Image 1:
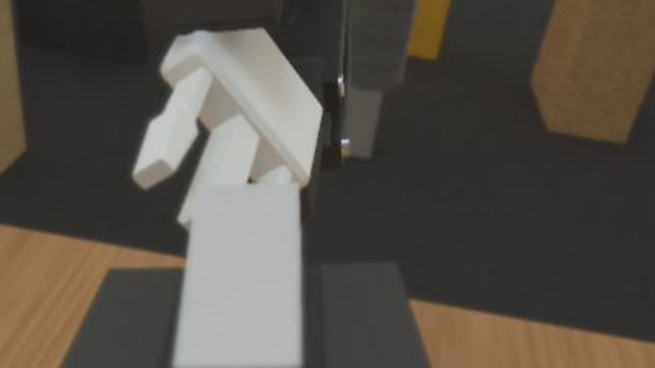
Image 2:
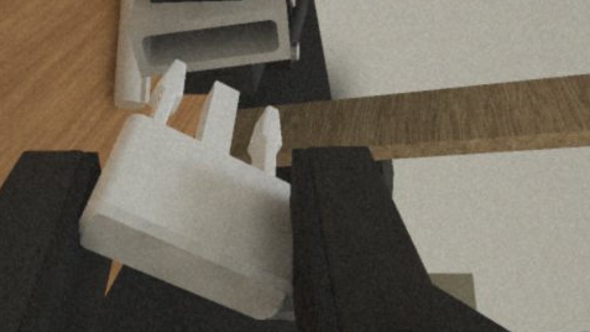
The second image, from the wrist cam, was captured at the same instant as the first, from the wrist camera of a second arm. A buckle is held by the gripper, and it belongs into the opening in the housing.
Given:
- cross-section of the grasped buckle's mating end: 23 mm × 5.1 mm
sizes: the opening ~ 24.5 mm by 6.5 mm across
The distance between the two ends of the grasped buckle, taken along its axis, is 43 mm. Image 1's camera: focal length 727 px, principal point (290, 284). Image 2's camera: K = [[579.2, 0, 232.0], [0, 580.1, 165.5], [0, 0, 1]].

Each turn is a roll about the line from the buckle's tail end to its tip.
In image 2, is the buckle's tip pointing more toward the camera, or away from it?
away

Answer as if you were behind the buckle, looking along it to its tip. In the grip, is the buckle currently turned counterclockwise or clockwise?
clockwise

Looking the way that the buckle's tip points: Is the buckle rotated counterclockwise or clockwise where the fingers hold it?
clockwise

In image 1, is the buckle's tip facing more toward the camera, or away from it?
toward
